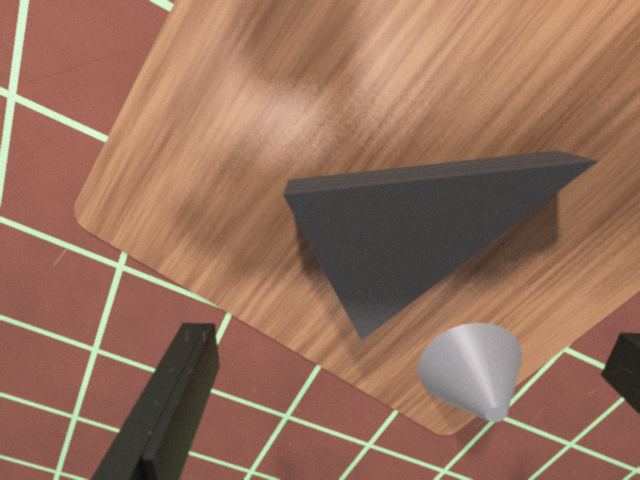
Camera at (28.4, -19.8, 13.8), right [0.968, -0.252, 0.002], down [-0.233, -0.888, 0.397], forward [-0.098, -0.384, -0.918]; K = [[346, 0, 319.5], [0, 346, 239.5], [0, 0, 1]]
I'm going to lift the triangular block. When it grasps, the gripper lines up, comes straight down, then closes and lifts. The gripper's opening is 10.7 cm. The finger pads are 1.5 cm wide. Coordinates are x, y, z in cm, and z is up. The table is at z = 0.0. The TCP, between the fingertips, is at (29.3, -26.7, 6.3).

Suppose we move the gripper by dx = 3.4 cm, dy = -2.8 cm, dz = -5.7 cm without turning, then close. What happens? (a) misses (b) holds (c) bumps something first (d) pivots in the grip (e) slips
c
